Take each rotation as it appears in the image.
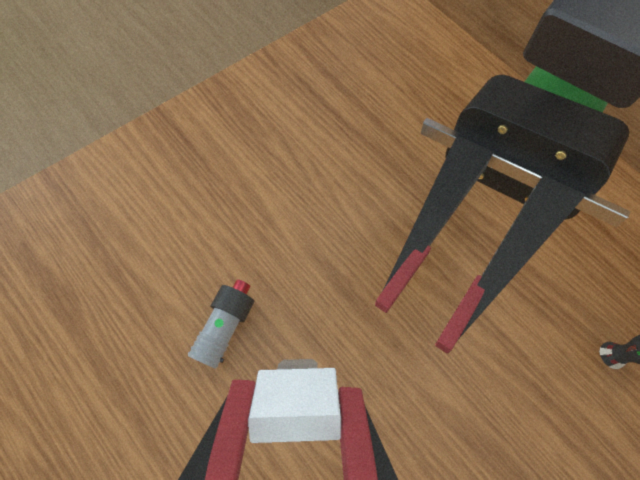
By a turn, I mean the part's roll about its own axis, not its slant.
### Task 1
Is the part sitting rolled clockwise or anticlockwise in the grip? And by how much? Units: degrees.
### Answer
7 degrees anticlockwise

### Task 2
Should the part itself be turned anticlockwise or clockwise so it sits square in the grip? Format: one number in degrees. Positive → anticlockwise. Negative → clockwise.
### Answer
-7
